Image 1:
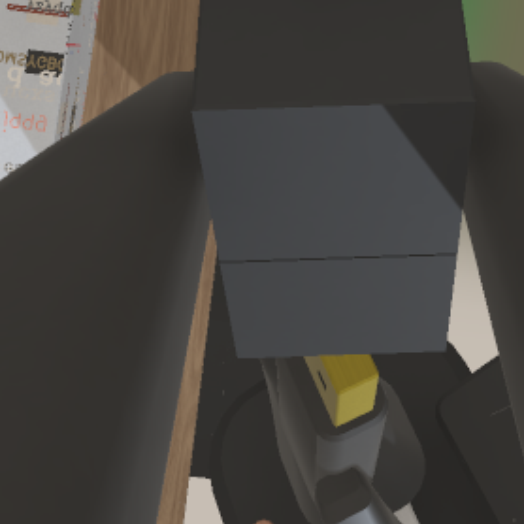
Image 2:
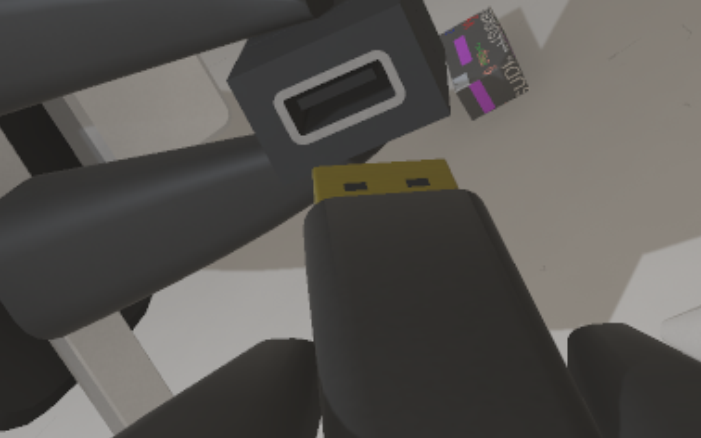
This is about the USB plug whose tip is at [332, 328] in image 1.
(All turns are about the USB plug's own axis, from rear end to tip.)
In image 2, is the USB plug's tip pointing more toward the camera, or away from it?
Away
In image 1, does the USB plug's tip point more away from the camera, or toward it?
Toward
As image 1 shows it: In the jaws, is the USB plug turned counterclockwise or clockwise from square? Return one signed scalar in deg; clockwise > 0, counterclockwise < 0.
-2
